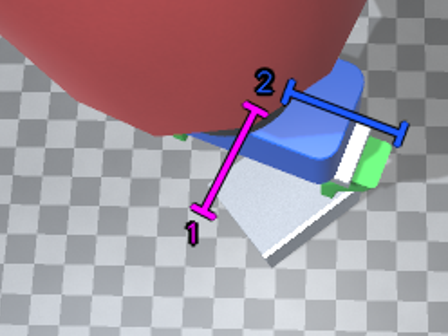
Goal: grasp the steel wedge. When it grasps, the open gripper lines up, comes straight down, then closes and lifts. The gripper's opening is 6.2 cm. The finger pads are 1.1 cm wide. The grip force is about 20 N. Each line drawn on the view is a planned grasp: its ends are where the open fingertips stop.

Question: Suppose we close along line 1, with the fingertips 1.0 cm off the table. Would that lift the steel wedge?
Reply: No
